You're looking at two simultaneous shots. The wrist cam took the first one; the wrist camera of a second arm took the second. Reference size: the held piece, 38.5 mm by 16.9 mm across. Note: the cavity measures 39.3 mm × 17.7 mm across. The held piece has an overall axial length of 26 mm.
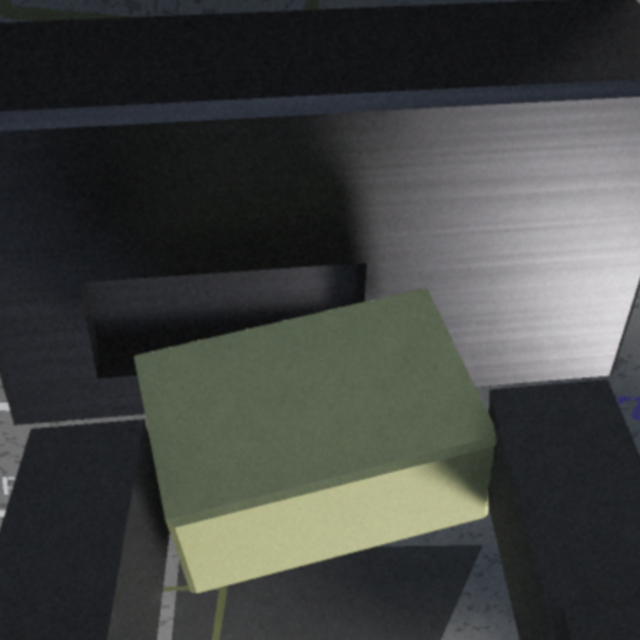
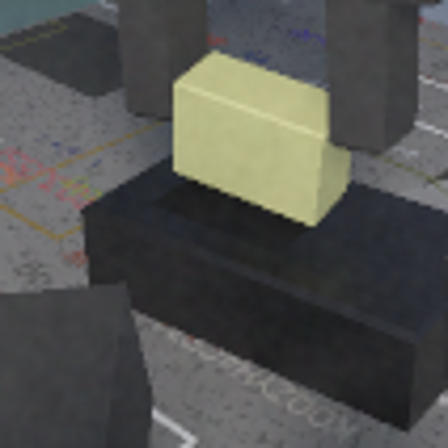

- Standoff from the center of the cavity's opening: 10.5 mm
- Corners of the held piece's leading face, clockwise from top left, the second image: [177, 172], [211, 141], [342, 192], [312, 226]
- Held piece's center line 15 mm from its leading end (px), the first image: [315, 446]
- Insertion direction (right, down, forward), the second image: [-0.01, 0.84, 0.55]

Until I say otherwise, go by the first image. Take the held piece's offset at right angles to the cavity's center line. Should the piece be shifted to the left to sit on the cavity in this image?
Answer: Yes

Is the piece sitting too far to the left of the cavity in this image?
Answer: No
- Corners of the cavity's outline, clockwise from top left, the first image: [78, 283], [367, 262], [360, 357], [97, 378]
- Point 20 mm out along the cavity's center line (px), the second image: [231, 141]
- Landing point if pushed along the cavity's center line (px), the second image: [259, 219]
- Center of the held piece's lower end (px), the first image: [287, 360]

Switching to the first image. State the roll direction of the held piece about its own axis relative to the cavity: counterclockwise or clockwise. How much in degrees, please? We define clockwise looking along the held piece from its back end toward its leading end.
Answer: Counterclockwise, 6 degrees

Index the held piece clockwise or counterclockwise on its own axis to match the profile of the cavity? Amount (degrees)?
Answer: Clockwise, 6 degrees

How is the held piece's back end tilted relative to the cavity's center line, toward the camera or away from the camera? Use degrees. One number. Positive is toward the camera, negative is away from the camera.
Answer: -6

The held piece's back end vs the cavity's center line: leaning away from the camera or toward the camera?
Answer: Away
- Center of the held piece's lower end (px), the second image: [259, 182]
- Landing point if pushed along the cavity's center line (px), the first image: [278, 310]
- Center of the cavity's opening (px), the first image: [228, 322]

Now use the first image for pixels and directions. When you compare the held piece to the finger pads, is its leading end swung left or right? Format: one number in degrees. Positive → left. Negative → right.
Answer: 12

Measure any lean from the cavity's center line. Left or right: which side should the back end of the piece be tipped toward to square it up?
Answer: Left
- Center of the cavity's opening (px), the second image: [232, 212]

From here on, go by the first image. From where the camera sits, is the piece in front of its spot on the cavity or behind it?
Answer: in front

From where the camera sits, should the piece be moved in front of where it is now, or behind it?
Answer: behind
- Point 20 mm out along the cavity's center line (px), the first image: [239, 422]

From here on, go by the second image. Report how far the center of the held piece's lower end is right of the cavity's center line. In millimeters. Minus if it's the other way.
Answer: 6.7

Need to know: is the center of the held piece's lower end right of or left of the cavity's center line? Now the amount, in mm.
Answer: Right, 6.7 mm
